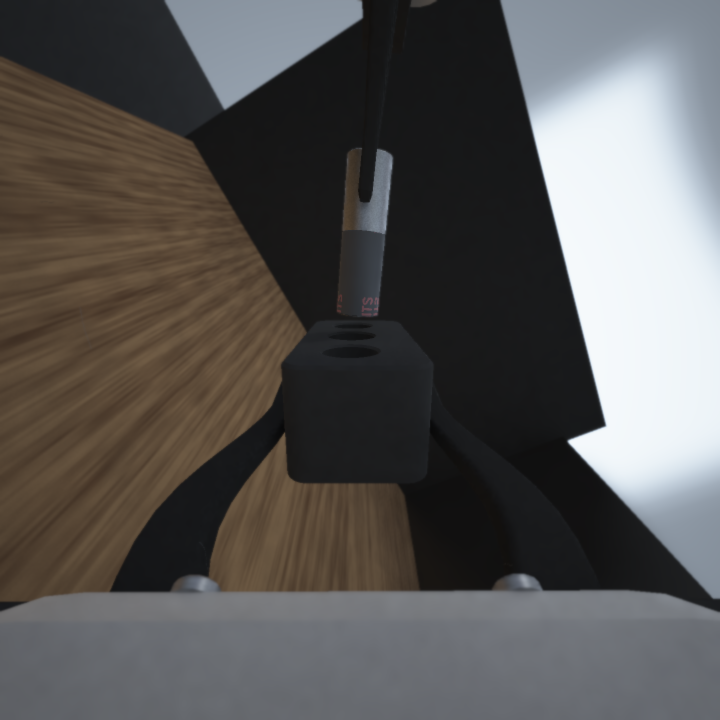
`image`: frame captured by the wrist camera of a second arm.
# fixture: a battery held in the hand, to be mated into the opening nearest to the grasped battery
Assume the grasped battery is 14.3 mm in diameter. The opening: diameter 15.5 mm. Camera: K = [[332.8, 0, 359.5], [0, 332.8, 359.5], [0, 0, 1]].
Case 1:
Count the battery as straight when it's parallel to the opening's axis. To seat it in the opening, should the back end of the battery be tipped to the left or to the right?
left
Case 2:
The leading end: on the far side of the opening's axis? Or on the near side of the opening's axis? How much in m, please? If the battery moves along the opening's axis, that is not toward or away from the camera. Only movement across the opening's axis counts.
Far side, 0.005 m
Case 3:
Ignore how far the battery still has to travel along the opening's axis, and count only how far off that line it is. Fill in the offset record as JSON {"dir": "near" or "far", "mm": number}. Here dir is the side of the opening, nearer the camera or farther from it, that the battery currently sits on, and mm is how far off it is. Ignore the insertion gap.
{"dir": "far", "mm": 5}
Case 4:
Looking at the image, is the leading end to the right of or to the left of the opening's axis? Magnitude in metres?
Right, 0.002 m
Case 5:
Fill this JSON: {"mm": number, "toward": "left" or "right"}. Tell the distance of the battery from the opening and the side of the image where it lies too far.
{"mm": 2, "toward": "right"}
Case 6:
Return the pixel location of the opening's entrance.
(351, 335)
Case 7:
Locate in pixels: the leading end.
(357, 314)
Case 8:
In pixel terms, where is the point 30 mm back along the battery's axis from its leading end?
(364, 223)
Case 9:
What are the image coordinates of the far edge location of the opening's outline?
(351, 331)
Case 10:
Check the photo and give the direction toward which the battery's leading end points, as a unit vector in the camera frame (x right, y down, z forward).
[-0.09, 0.97, 0.25]
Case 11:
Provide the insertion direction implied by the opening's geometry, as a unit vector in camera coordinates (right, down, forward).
[0.00, 0.97, 0.25]
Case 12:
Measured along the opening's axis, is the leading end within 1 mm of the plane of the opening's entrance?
No
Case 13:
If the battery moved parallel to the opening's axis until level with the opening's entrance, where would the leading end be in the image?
(357, 332)
